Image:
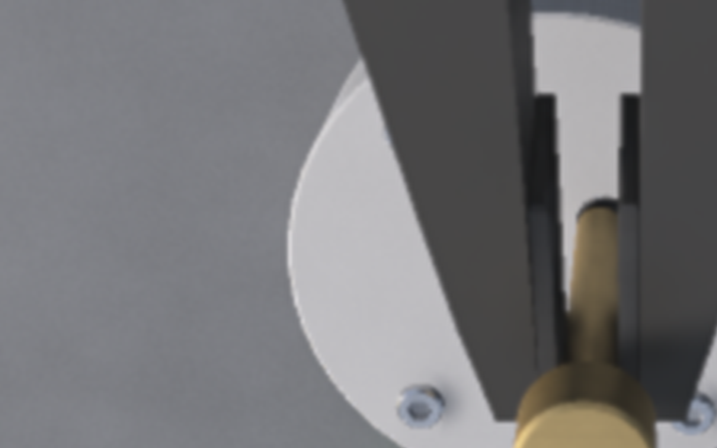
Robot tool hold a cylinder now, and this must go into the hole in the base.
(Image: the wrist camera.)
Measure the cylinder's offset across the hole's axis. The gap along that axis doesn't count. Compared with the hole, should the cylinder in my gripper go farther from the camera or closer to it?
It should go closer to the camera.
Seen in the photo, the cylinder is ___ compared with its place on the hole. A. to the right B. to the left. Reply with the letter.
B
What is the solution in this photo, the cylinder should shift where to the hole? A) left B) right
B
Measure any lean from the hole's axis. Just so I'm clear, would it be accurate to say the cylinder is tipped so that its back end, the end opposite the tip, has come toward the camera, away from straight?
Yes
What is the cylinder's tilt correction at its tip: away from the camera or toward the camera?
The tip needs 5° toward the camera.
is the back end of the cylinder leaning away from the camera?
no
